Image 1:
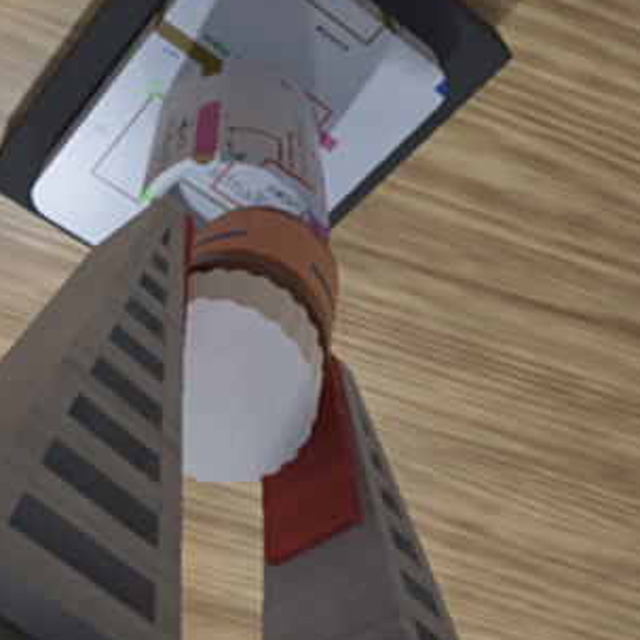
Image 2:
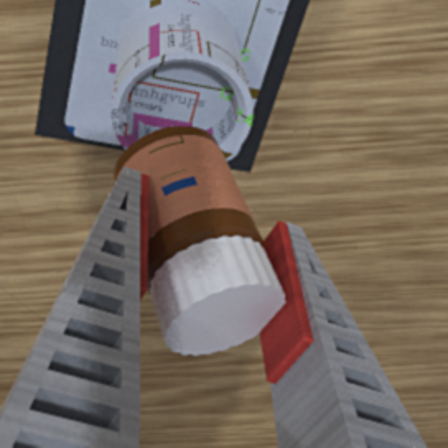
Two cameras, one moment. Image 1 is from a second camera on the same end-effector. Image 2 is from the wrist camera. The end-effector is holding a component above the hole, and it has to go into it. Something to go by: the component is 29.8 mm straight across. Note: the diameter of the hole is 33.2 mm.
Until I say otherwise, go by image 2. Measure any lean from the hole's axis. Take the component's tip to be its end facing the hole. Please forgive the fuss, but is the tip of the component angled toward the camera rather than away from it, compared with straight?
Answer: Yes

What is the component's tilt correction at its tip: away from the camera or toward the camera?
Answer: The tip needs 14° away from the camera.

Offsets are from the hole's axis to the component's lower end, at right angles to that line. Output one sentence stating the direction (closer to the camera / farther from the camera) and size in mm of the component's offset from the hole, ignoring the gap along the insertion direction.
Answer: The component is 4.0 mm farther from the camera.

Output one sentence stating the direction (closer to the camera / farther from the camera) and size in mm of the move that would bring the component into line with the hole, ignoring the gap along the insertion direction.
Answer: Move it 4.0 mm closer to the camera.

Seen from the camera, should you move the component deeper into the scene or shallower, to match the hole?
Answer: Shallower

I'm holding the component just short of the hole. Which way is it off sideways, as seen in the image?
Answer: Left.

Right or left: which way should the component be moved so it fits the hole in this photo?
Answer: right

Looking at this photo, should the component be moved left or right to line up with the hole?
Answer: It should be moved right.

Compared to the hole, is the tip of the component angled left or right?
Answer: Left.

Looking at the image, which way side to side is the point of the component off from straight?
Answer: Left
